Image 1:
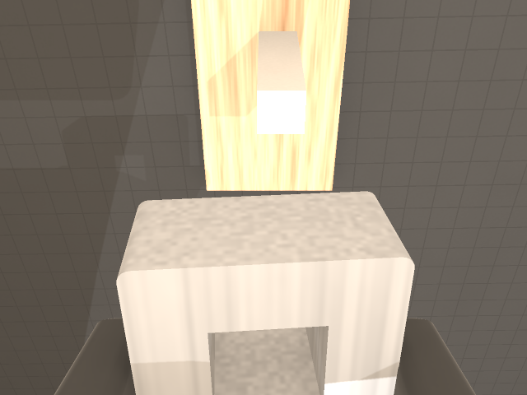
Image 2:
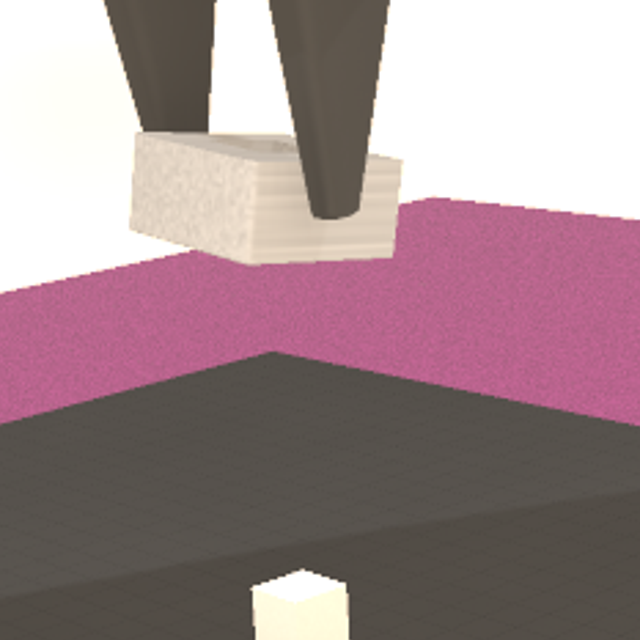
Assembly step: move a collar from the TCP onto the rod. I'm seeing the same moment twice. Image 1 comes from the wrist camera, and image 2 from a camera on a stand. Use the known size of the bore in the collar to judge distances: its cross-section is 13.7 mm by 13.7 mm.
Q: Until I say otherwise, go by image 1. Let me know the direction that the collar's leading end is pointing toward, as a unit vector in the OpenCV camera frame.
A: [-0.08, -0.46, 0.88]
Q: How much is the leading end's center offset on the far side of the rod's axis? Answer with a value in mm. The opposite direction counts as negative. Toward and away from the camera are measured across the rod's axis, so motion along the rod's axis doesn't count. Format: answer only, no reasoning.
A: -0.7
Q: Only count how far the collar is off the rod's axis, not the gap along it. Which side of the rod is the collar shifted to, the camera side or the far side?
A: The camera side, 0.7 mm.
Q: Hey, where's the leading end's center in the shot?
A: (259, 290)
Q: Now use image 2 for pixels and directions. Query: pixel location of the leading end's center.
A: (260, 243)
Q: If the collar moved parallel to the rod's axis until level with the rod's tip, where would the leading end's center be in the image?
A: (283, 579)
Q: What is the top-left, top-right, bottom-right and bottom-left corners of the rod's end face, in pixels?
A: (251, 587), (302, 570), (346, 584), (295, 602)
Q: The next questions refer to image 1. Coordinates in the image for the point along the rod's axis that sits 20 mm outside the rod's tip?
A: (283, 156)
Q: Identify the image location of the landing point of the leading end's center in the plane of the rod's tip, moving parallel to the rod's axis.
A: (261, 111)
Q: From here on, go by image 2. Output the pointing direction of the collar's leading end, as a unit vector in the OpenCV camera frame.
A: [-0.09, 0.93, 0.34]
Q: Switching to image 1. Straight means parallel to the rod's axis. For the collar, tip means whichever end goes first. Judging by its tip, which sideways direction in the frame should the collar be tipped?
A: Right
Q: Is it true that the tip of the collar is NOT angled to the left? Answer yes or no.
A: no
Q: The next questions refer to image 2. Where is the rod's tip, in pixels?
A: (298, 586)
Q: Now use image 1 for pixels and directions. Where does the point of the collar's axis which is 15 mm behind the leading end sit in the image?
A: (268, 369)
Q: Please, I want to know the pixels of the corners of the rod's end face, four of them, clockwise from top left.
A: (256, 90), (306, 90), (304, 134), (257, 134)
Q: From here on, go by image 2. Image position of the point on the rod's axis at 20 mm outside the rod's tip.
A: (291, 474)
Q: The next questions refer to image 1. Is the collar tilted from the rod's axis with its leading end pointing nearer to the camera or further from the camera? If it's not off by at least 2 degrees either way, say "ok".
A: further
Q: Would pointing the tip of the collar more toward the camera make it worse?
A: No
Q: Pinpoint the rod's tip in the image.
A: (281, 113)
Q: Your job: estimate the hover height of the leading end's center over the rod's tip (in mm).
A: 58.4 mm
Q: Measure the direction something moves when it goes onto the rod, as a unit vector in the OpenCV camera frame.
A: [0.00, -0.58, 0.81]
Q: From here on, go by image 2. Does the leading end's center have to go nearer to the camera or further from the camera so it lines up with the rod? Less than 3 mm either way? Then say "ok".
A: nearer
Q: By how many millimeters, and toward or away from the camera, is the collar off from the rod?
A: 4.0 mm away from the camera.
